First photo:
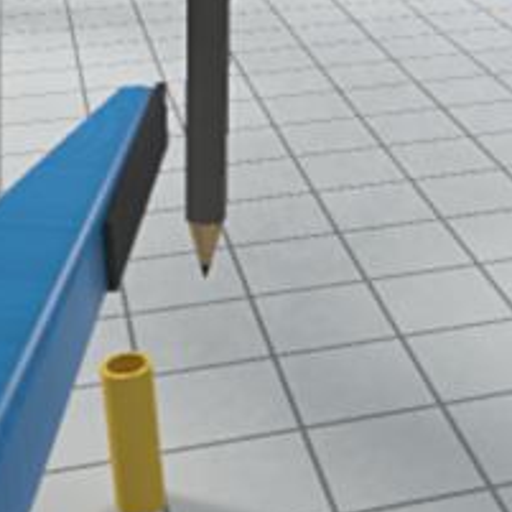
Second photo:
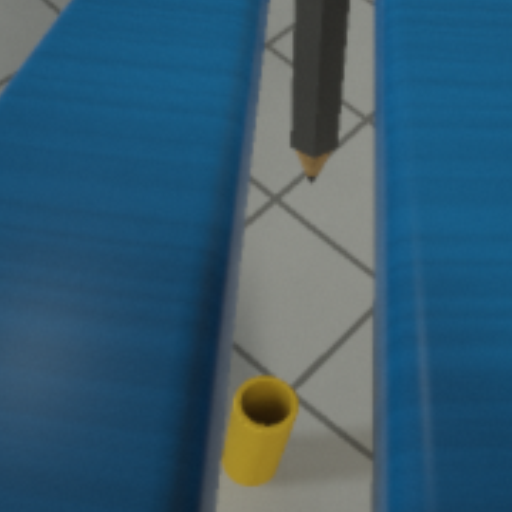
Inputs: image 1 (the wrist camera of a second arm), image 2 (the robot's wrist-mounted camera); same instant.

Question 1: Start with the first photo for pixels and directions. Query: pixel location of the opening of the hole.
(125, 363)
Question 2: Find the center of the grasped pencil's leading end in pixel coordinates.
(205, 276)
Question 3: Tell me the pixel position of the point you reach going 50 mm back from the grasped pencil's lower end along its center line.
(207, 67)
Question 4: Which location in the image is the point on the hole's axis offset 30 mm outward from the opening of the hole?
(114, 260)
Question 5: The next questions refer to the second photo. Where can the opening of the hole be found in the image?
(266, 403)
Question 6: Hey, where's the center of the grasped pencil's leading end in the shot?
(311, 181)
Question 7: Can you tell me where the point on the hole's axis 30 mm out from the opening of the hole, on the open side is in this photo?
(281, 348)
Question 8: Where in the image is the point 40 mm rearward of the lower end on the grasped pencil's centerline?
(319, 46)
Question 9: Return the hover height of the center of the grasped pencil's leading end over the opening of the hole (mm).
37 mm
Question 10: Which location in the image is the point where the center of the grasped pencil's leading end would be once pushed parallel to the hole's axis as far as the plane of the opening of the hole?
(290, 267)
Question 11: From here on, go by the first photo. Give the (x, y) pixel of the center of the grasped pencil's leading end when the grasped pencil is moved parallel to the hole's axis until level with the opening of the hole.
(215, 411)
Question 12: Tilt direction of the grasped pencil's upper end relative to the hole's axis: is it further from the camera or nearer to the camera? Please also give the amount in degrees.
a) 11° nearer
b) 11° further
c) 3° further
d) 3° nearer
c
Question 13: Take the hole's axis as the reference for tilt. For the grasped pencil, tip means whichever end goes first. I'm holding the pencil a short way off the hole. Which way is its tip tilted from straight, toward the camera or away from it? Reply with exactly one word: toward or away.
toward
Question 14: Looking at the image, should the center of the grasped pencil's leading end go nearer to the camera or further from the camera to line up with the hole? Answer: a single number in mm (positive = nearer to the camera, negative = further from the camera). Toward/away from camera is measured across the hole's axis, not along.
-28
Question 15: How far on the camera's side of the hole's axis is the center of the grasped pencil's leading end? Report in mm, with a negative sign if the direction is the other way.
+28
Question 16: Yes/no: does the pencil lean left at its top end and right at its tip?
no
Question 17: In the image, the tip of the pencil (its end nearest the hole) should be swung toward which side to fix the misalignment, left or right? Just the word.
right
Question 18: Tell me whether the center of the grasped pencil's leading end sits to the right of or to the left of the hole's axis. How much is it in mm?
Right, 21 mm
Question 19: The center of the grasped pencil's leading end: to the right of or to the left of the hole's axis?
Right
